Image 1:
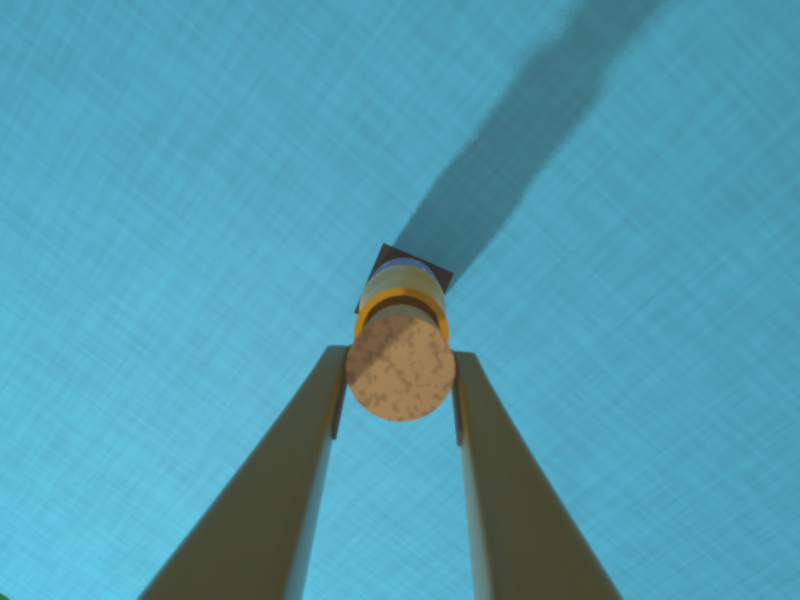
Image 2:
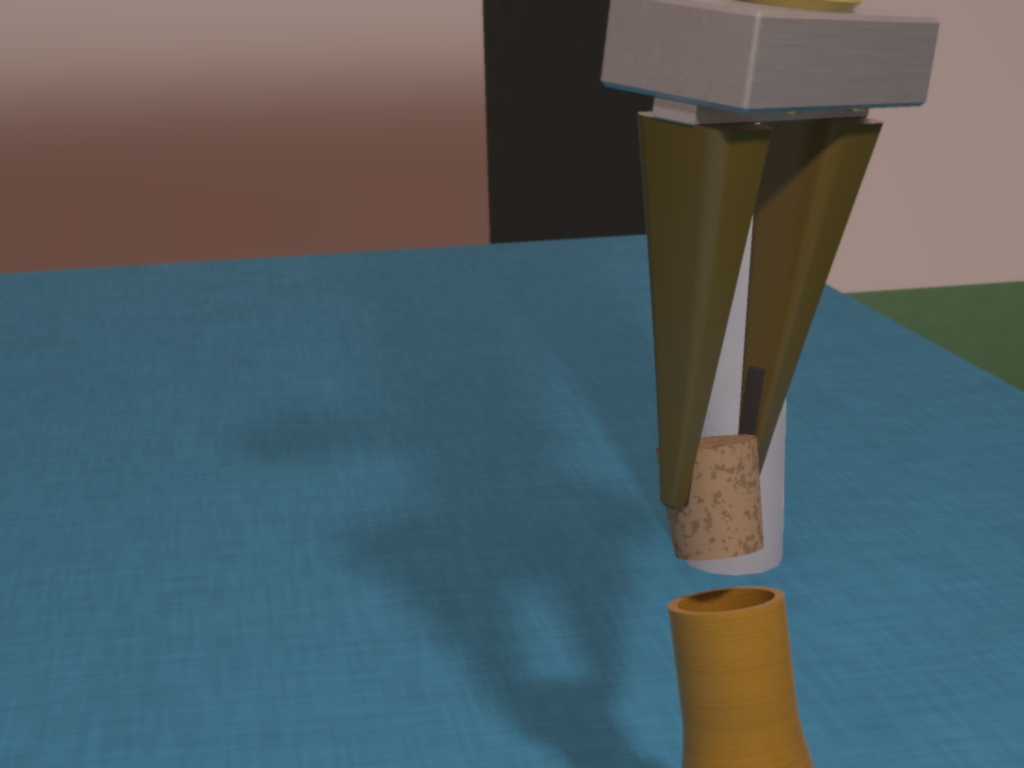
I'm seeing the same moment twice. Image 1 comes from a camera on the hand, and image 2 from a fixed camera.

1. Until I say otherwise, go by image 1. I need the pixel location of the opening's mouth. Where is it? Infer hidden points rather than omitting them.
[401, 334]

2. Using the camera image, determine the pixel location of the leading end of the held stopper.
[401, 343]

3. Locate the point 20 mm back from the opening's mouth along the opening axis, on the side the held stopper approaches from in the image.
[400, 347]

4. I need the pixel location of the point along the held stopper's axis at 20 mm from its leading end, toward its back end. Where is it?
[400, 357]

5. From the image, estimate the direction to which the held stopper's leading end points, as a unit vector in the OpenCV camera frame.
[0.01, -0.14, 0.99]

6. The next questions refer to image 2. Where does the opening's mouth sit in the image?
[725, 599]

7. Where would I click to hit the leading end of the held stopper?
[719, 550]

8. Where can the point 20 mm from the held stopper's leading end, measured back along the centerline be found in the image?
[711, 486]

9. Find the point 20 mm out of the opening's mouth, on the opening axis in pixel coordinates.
[717, 536]

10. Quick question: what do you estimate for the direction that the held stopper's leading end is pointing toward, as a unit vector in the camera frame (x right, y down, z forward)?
[0.13, 0.99, 0.07]

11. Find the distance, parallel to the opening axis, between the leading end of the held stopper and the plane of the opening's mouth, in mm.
15 mm

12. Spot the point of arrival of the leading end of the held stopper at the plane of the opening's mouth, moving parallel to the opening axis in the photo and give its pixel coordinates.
[725, 599]

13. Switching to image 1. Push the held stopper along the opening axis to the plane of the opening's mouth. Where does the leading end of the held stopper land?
[401, 334]

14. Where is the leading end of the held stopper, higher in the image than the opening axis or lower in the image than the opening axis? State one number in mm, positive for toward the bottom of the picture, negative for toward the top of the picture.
0
